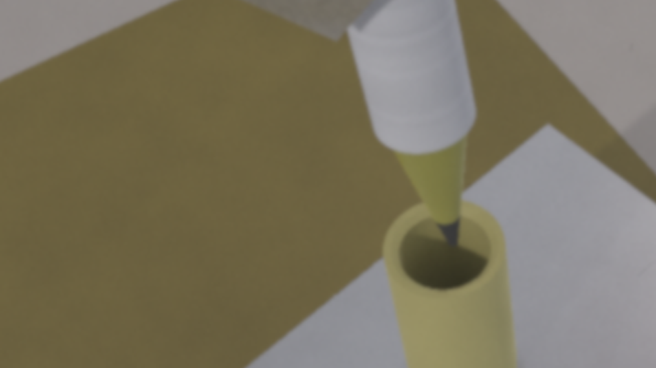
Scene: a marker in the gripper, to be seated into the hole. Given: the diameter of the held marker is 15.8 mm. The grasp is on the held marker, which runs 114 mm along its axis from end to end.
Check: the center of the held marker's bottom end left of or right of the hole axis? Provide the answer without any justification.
right
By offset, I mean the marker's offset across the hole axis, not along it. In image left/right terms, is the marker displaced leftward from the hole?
No
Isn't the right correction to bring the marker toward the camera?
No
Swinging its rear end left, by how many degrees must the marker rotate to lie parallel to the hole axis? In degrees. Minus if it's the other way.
-3
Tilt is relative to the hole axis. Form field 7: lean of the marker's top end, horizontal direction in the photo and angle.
Left, 3°
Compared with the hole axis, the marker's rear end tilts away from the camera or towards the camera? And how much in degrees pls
8° away
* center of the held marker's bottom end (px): [453, 242]
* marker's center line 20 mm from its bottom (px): [433, 158]
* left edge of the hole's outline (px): [398, 254]
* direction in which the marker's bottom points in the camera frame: [0.08, 0.65, 0.76]
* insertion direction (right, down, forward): [0.00, 0.56, 0.83]
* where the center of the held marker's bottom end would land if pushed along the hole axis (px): [457, 271]
